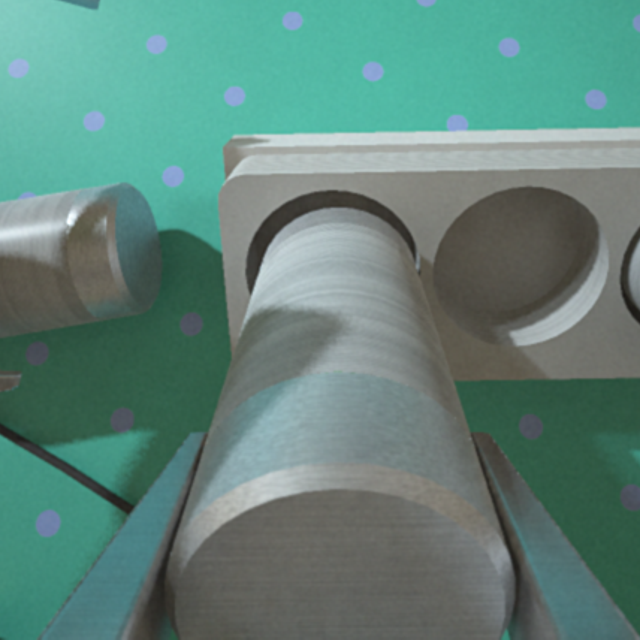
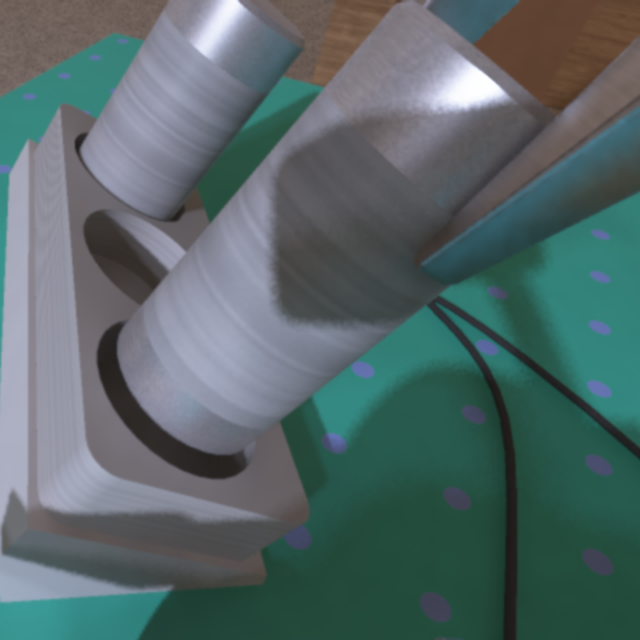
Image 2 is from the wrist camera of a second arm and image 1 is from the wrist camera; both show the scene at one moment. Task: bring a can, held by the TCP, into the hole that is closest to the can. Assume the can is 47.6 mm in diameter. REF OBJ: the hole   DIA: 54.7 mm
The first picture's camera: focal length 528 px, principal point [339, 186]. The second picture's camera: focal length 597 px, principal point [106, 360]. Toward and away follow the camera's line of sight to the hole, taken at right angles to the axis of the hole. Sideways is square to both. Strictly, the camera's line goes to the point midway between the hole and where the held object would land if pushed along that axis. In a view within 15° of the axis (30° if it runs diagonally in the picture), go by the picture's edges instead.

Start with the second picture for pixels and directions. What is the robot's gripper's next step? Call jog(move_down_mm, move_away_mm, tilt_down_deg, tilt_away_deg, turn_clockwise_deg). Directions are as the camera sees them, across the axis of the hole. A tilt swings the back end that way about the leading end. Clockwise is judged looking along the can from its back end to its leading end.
jog(0.6, -1.8, 0, 0, 0)
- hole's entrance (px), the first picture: [333, 273]
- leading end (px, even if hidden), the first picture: [338, 278]
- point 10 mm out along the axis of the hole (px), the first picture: [332, 288]
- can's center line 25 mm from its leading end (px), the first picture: [338, 321]
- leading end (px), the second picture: [184, 385]
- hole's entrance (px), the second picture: [179, 393]
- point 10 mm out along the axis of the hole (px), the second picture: [201, 371]
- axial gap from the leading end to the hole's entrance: 2 mm
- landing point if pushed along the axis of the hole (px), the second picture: [180, 389]
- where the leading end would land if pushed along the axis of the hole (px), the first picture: [338, 275]
